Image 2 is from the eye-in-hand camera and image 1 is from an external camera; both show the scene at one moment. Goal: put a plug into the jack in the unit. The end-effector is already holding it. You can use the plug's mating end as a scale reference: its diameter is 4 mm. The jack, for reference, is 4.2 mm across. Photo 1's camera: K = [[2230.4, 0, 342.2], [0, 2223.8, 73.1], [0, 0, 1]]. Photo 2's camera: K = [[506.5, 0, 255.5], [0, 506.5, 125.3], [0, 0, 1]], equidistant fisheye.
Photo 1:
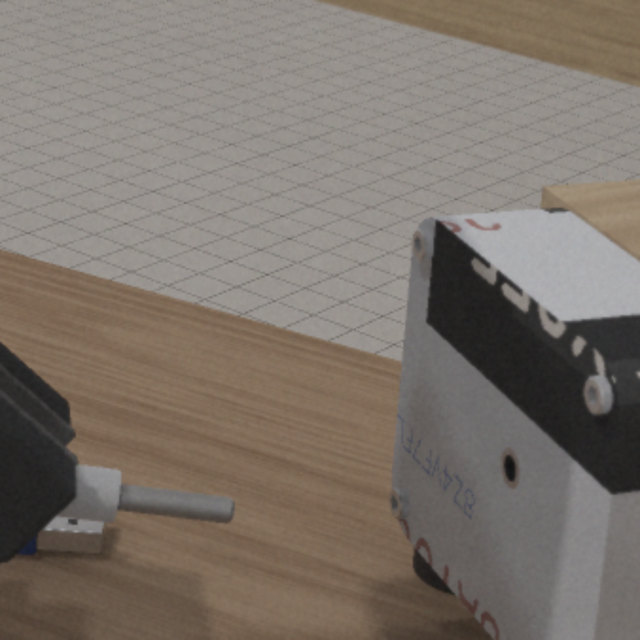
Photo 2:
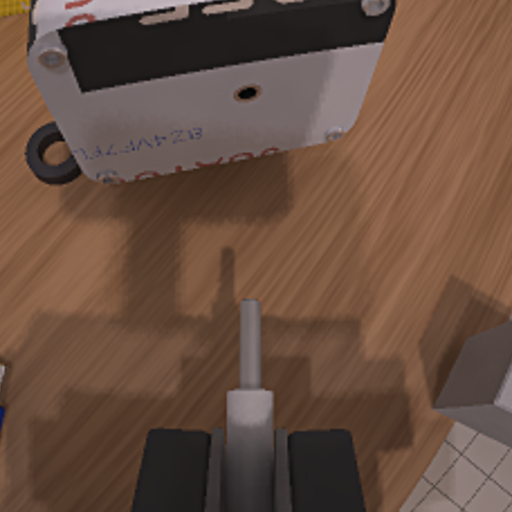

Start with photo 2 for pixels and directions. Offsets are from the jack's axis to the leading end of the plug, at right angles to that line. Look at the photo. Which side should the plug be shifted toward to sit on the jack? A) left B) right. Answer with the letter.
B
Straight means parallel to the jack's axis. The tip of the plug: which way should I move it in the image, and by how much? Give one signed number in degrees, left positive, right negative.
13°
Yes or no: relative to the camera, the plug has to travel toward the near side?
Yes
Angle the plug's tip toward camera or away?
toward
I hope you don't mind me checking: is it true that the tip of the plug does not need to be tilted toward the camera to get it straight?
No
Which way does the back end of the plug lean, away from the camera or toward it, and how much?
Toward the camera, 10 degrees.
